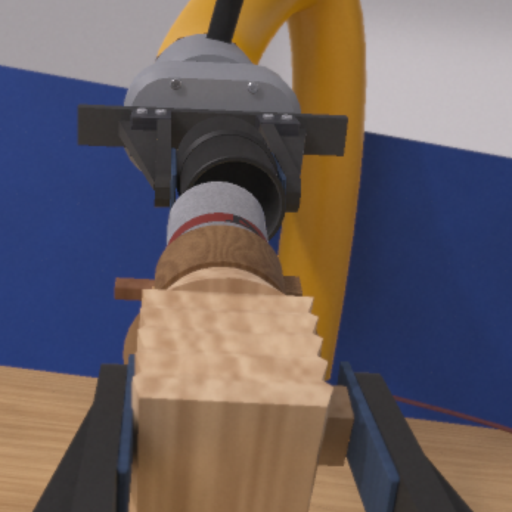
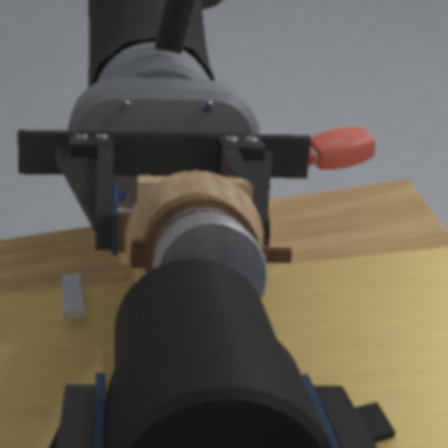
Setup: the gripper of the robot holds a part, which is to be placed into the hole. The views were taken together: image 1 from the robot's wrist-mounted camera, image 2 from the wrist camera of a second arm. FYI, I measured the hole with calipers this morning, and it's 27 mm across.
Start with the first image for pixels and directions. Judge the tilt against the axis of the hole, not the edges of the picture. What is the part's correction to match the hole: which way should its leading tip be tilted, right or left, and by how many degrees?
Left, 4 degrees

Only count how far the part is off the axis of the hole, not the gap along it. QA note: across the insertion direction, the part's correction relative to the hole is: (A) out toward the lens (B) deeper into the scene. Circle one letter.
B

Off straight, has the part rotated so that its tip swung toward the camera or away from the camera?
Toward the camera

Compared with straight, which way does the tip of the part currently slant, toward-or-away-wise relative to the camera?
Toward the camera

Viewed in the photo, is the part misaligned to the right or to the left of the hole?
Left
